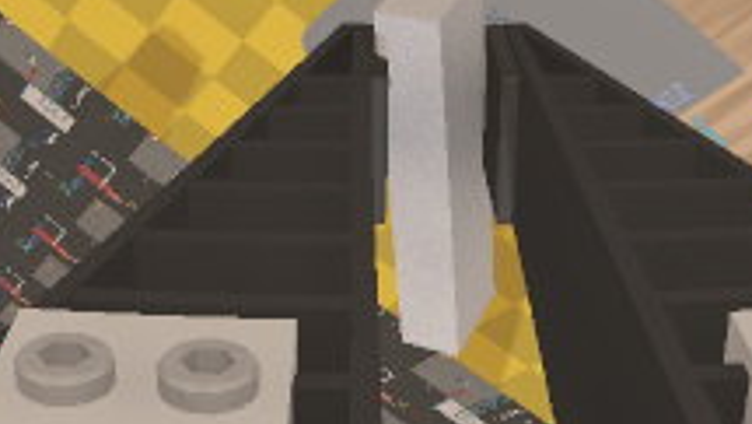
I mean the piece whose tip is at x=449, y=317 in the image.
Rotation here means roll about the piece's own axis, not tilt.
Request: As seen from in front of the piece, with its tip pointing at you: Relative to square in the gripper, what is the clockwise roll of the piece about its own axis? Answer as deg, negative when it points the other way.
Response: -25.7
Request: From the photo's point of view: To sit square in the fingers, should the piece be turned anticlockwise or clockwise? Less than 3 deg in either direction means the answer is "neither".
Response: anticlockwise
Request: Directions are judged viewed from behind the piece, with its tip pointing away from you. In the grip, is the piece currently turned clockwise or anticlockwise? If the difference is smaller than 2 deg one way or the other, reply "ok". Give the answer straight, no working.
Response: clockwise
